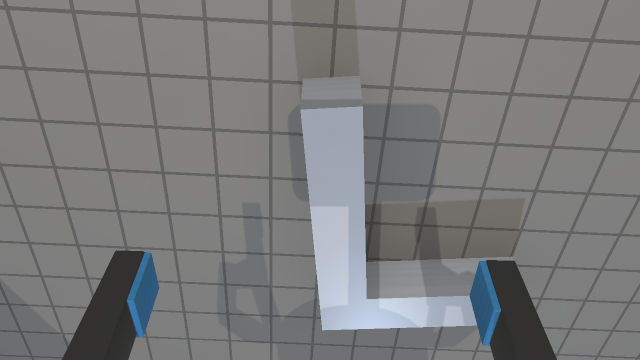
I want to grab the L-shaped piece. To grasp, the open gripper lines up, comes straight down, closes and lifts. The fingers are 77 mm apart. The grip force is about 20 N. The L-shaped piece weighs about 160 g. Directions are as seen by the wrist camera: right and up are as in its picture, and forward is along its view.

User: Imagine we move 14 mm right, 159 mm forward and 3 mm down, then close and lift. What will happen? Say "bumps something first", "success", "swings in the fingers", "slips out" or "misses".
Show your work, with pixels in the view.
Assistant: Open fingertips: (270, 226) and (415, 230)
Their height above the table: 13 mm
Way in: clear.
The fingers overlap it by 15 mm from their tips.
Width at the pads: 26 mm
Once gripped, the pads press on it about 5° from head-on.
Weight: about 160 g
Center of mass: (378, 247), 25 mm horizontally from the middle of where it's gripped
The pads can hold that.
Answer: success
